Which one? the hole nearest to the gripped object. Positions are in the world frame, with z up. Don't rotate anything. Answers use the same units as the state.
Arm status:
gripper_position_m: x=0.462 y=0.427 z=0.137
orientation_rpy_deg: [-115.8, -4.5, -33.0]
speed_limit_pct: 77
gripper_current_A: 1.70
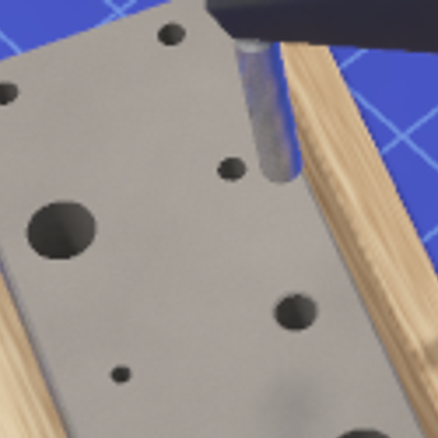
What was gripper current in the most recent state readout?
1.70 A
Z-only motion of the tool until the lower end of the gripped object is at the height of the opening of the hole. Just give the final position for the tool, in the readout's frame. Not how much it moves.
x=0.462 y=0.427 z=0.093
